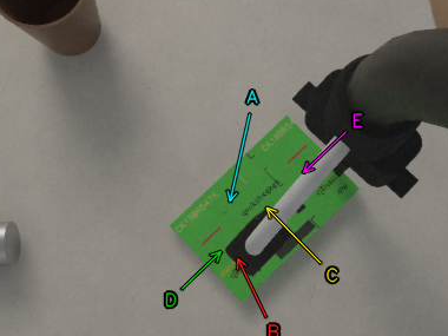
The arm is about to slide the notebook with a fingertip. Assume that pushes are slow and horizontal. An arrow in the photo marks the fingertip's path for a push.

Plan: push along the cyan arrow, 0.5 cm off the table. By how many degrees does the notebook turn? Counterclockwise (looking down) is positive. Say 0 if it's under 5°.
13
